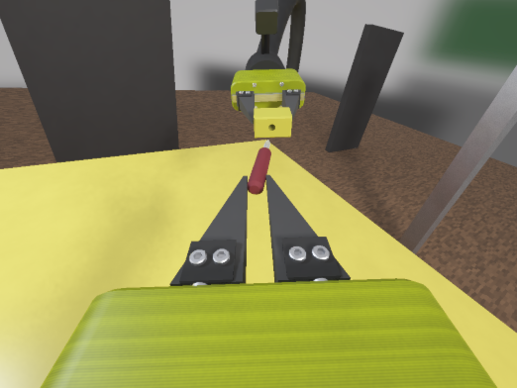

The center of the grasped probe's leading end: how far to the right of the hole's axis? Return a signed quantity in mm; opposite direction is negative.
-4

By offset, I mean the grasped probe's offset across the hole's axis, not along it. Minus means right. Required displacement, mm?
-4 mm

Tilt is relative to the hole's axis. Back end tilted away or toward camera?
toward

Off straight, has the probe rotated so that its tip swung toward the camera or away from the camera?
Away from the camera

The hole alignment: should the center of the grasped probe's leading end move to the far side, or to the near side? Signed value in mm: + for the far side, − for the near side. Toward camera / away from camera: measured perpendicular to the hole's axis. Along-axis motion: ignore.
2

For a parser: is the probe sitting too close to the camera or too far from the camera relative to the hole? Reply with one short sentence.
It is too close to the camera.
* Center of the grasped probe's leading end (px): [268, 140]
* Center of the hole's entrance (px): [271, 127]
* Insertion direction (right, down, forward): [-0.01, -0.59, 0.81]
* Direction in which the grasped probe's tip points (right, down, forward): [0.16, -0.52, 0.84]
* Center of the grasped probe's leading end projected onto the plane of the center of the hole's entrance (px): [267, 126]
